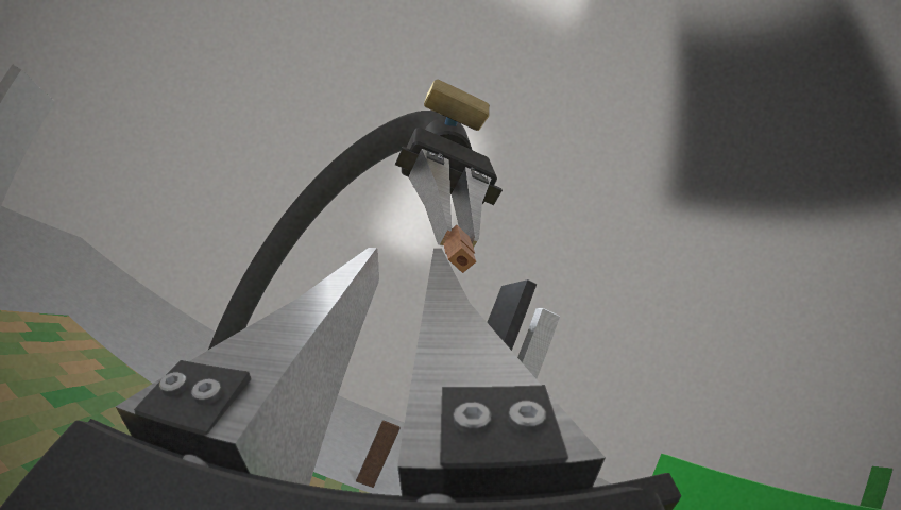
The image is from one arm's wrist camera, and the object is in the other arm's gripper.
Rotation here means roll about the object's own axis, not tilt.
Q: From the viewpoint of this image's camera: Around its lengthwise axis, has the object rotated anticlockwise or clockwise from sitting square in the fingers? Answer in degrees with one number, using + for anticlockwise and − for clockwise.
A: -23

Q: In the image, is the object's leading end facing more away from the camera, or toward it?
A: toward

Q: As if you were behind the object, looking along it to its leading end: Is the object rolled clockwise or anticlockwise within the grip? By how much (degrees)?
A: anticlockwise, 23 deg
